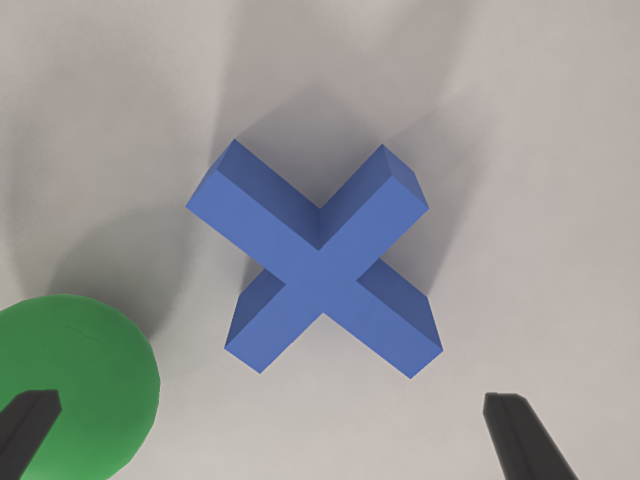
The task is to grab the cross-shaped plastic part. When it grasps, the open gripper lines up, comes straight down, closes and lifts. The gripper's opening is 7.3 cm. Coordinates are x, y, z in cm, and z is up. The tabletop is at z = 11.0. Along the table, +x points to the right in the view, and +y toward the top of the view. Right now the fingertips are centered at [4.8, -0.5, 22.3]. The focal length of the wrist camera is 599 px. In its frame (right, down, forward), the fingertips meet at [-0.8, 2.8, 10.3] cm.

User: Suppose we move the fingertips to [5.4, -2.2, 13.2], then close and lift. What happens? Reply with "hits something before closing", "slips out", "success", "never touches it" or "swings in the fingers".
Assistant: success

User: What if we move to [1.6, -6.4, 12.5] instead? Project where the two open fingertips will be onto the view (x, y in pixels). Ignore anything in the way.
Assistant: [114, 354] and [314, 355]

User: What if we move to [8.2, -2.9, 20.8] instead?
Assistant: [271, 448] and [617, 451]

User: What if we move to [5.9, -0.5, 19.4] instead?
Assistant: [169, 312] and [505, 314]

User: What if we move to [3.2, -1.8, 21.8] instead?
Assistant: [0, 438] and [383, 441]

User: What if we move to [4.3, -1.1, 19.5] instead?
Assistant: [97, 340] and [429, 342]

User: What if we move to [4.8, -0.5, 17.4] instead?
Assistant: [142, 269] and [436, 271]
